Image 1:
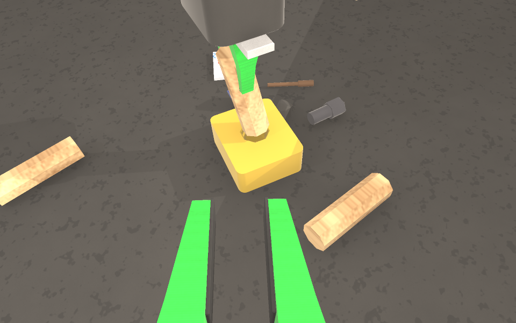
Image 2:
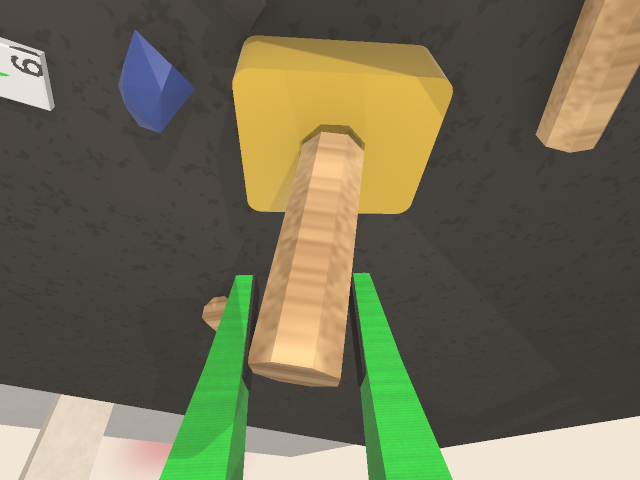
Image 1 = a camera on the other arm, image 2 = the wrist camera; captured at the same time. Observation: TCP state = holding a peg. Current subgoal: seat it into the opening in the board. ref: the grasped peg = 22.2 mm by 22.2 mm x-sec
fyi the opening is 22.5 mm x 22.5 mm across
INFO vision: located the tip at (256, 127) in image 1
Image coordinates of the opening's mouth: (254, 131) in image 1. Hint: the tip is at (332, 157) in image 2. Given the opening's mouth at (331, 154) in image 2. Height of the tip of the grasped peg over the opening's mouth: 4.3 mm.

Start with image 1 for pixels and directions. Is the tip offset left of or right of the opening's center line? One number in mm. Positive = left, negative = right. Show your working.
Tip at (256, 127), opening at (254, 131)
Gap along the axis ≈ 4.3 mm
Pushed straight in, it lands at (256, 130)
Its miss has a component of 1.6 px right
Scale that way ≈ 1.13 px/mm
Offset = 1.6 / 1.13 = 1.4 mm
Answer: -1.4
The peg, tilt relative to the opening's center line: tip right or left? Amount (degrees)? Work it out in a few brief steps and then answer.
Tip at (256, 127)
30 mm back along its center line: (247, 100)
If it were straight, that would be at (254, 102)
The difference has a component of 7.0 px left
At about 1.22 px/mm, that's 7.0 / 1.22 = 5.7 mm
Its back end leans asin(5.7 / 30) = 11° that way, so its tip points right
Answer: 11° right
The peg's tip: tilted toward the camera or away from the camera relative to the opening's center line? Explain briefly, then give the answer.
Tip at (256, 127)
30 mm back along its center line: (247, 100)
If it were straight, that would be at (254, 102)
The difference has a component of 3.0 px away from the camera
At about 0.85 px/mm, that's 3.0 / 0.85 = 3.5 mm
Its back end leans asin(3.5 / 30) = 7° that way, so its tip points toward the camera
Answer: Toward
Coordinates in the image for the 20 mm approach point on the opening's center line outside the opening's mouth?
(253, 115)
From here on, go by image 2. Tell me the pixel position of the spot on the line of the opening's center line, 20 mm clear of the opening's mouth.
(335, 188)
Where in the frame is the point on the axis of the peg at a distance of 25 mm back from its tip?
(323, 210)
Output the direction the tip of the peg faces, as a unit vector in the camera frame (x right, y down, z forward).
[0.14, -0.83, 0.55]
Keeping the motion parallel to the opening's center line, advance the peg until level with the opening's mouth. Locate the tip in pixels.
(331, 150)
